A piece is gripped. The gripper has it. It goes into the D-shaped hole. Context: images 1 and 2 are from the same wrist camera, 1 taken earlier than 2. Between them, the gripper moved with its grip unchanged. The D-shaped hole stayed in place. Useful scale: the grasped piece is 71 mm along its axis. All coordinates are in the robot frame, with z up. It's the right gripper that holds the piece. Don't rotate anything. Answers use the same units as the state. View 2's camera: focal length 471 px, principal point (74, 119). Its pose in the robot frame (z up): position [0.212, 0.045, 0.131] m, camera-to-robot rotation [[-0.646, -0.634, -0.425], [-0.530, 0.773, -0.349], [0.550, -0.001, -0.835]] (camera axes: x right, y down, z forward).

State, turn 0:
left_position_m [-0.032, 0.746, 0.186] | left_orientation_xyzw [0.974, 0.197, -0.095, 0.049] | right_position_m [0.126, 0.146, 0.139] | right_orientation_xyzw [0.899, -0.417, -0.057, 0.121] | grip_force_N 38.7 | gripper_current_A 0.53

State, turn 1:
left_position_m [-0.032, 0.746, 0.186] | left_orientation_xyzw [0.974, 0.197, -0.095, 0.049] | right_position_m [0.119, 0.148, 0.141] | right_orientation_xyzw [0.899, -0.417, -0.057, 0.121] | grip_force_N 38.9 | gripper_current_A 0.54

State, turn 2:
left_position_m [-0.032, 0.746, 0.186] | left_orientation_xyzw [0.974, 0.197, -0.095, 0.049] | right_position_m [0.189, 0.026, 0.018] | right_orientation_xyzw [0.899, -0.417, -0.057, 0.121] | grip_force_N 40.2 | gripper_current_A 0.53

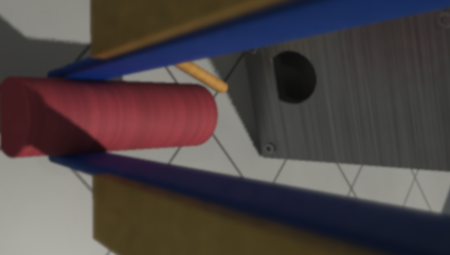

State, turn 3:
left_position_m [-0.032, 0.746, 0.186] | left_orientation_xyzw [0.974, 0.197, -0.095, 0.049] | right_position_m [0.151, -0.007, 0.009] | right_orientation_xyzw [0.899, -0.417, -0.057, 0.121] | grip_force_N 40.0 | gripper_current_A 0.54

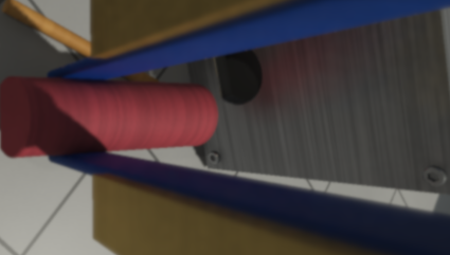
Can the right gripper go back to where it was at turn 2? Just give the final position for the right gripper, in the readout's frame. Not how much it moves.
[0.189, 0.026, 0.018]

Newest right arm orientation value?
[0.899, -0.417, -0.057, 0.121]
